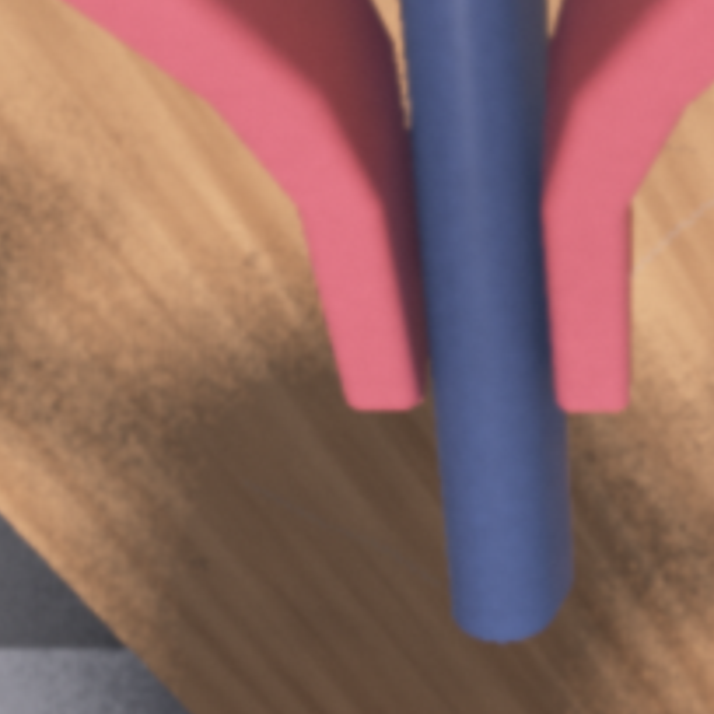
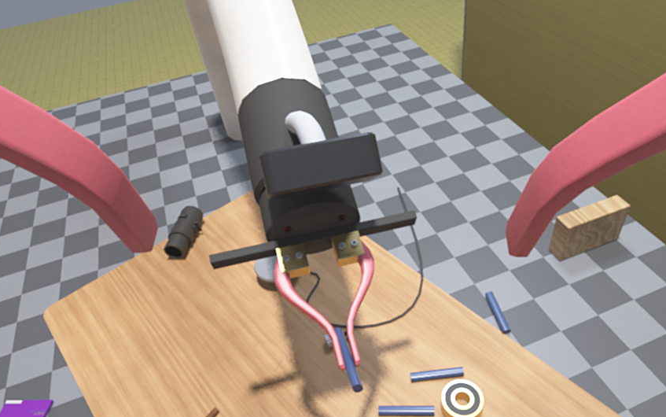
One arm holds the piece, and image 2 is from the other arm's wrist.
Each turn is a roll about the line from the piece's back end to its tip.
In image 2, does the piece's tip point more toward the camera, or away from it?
toward

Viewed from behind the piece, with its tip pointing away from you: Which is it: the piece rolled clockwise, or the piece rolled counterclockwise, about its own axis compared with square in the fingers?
clockwise
